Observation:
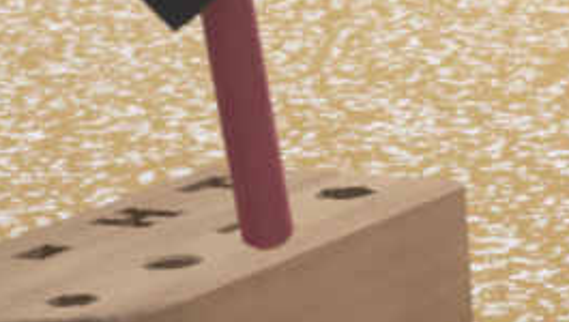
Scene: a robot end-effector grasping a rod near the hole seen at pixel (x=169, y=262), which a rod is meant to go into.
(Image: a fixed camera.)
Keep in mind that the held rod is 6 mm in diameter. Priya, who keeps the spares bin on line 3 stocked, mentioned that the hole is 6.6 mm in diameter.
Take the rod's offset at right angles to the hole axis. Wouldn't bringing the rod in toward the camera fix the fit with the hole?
No
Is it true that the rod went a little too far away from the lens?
No
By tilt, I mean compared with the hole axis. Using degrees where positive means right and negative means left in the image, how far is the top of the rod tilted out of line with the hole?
-6°
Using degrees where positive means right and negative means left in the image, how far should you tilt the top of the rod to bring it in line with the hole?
6°
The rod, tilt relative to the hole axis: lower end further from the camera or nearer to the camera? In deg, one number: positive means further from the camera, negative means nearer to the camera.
17
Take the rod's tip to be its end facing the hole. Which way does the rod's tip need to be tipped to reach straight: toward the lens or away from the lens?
Toward the lens, by 17°.
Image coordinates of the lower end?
(268, 240)
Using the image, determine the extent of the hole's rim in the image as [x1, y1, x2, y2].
[140, 255, 198, 268]
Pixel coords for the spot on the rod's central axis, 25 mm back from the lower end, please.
(233, 41)
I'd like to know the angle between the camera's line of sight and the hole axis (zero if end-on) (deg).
77°
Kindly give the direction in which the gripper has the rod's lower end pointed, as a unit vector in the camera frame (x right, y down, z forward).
[0.14, 0.89, 0.44]
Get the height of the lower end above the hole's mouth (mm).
4 mm
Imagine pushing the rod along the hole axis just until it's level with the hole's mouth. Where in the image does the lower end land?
(271, 274)
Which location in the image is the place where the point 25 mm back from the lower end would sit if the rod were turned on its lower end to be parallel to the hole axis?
(253, 17)
